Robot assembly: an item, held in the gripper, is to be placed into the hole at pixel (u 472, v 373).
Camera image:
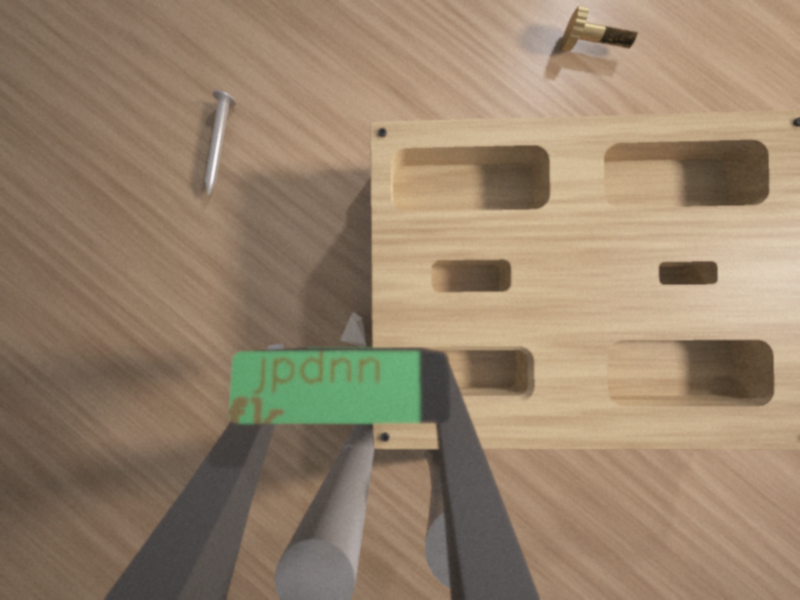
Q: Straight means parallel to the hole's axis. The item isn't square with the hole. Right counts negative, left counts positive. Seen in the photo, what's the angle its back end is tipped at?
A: -1.5°
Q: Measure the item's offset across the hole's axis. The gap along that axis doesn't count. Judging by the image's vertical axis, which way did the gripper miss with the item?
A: Up
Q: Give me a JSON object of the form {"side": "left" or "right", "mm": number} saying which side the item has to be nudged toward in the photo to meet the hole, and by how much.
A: {"side": "right", "mm": 44.2}
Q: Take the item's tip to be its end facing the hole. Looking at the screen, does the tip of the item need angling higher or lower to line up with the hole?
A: Higher
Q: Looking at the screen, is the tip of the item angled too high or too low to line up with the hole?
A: Too low
